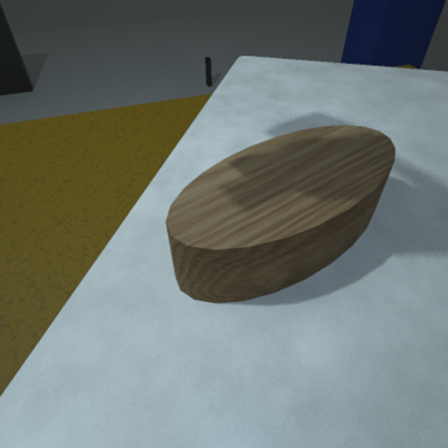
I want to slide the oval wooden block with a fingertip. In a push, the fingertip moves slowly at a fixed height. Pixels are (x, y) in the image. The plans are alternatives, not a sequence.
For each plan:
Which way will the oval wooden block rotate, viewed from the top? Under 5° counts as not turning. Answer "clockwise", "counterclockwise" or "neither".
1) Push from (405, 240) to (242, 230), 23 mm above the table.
clockwise
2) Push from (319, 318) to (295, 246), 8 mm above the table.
neither
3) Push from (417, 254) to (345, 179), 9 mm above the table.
counterclockwise
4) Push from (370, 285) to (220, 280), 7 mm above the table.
clockwise
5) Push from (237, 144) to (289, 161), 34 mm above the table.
clockwise
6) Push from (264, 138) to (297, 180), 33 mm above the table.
clockwise
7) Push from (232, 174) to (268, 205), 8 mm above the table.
neither
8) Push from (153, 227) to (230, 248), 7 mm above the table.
counterclockwise
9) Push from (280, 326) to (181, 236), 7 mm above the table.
clockwise
